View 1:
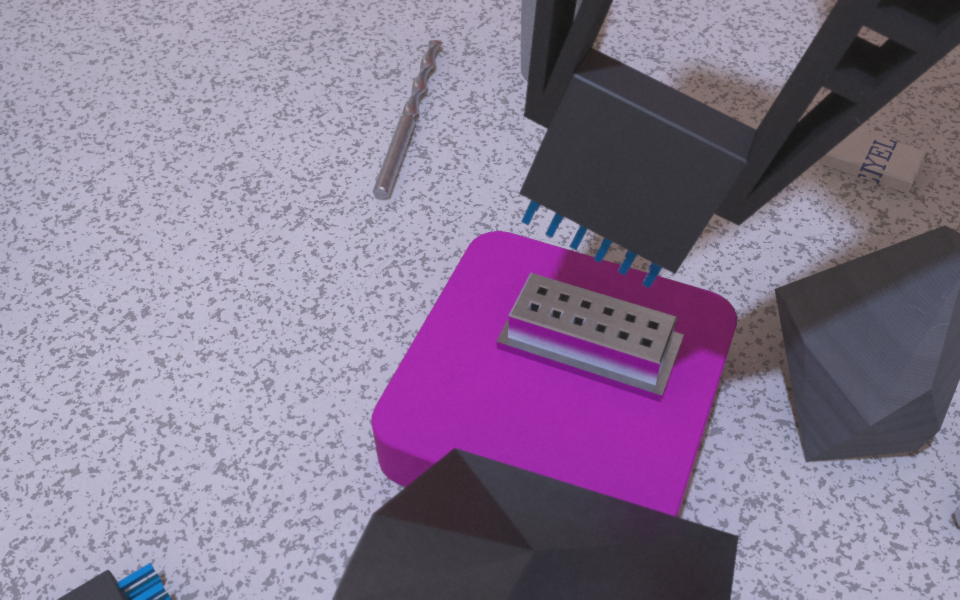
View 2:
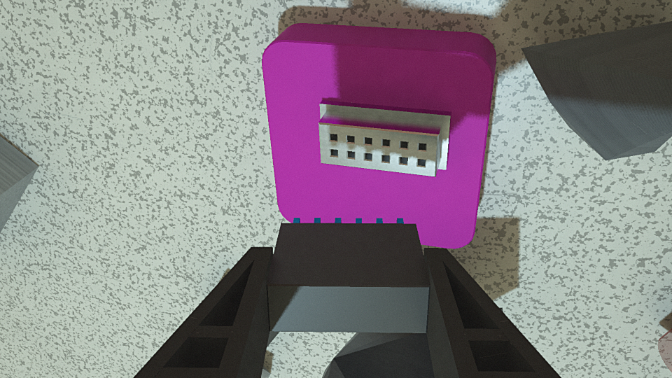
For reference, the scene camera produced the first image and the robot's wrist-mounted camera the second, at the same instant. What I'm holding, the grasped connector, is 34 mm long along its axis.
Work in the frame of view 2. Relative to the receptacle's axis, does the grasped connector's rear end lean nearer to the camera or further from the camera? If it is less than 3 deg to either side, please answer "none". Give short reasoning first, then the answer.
Leading end at [348, 229]
30 mm back along its center line: [348, 299]
If it were straight, that would be at [310, 316]
The difference has a component of 25.6 px nearer to the camera
At about 3.31 px/mm, that's 25.6 / 3.31 = 7.7 mm
Its rear end leans asin(7.7 / 30) = 15° that way, so its leading end points further from the camera
So: Nearer
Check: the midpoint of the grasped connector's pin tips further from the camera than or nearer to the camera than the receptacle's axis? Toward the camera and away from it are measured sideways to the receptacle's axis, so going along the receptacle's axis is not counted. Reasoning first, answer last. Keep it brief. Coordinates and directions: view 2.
View 2: leading end at [348, 229], receptacle at [376, 150]
View 1: leading end at [589, 245], receptacle at [593, 315]
Let g be the gap along the axis, d the offset away from view 2's camera, and s the offset to the right in view 2
s ≈ 1.5 mm
In view 2 it looks 20.9 mm out along the axis: 0.54 g + 0.84 d - 0.01 s = 20.9
In view 1 it looks 13.0 mm out along the axis: 0.63 g - 0.65 d - 0.42 s = 13.0
Solving: g = 28.5 mm, d = 6.6 mm
So: Further
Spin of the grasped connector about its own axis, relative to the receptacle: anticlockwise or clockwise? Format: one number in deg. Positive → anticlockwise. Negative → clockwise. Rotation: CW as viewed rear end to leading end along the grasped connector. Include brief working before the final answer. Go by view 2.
Across its leading end, its midline runs from [294, 229] to [402, 230]
Matched to the receptacle, that would run from [294, 229] to [402, 229]
So it's rolled about 0°
So: 0
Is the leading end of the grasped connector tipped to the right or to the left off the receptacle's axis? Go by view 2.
Left
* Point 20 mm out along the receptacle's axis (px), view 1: [601, 252]
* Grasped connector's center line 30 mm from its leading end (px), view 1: [657, 119]
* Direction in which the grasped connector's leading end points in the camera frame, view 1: [-0.29, 0.66, 0.69]
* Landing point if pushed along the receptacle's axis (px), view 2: [373, 170]
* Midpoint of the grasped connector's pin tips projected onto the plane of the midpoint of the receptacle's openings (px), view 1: [579, 337]
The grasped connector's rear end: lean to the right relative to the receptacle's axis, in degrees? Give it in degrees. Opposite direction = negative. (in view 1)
17
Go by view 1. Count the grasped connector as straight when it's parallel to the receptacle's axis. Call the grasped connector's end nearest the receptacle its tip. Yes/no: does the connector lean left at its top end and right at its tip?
no
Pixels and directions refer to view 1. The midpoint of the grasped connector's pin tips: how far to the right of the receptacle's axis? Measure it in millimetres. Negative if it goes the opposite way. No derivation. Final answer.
-2.4
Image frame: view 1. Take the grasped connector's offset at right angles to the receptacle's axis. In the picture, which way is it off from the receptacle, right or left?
left
